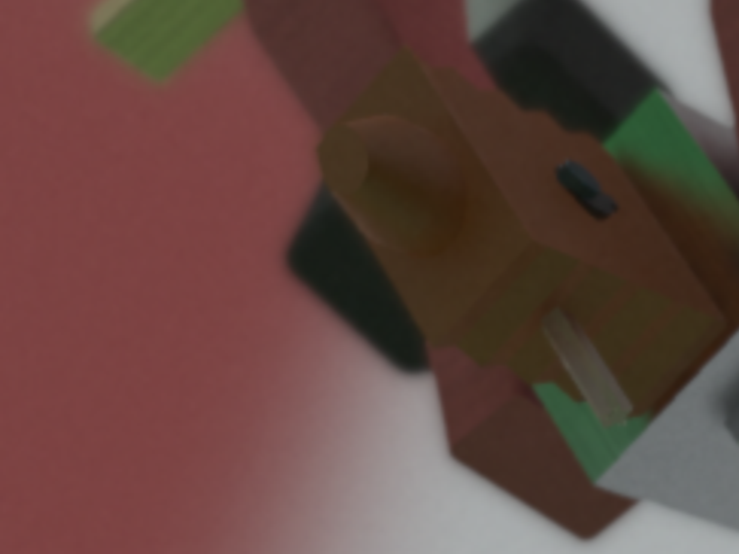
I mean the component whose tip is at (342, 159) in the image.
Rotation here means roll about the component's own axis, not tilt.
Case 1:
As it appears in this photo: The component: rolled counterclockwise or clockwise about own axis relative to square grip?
counterclockwise
